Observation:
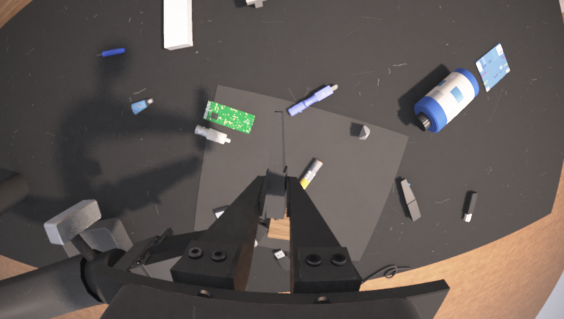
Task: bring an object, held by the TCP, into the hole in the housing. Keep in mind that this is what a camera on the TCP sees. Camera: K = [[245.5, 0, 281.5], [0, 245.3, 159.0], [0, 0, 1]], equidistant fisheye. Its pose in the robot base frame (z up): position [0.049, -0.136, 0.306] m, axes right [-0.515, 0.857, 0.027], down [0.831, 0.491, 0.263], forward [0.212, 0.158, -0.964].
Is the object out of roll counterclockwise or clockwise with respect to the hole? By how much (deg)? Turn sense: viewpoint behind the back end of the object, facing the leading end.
Unclear from this view: probably between 45° clockwise and 10° counterclockwise. I'd look again from closer, or from another side.
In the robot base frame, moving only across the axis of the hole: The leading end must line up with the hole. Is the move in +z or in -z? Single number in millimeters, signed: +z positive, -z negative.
-1
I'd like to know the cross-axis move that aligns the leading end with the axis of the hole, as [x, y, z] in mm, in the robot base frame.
[0.0, -6.7, -0.9]
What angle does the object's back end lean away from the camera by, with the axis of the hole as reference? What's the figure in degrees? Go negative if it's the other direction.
-11
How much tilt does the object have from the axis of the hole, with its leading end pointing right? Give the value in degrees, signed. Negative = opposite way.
28
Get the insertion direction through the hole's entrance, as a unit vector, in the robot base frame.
[1.00, 0.00, 0.02]
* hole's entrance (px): [263, 223]
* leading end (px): [276, 219]
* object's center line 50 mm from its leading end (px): [277, 155]
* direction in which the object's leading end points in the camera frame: [-0.02, 0.96, 0.28]
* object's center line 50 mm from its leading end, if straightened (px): [312, 164]
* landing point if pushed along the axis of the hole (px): [271, 227]
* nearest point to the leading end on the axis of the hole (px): [268, 214]
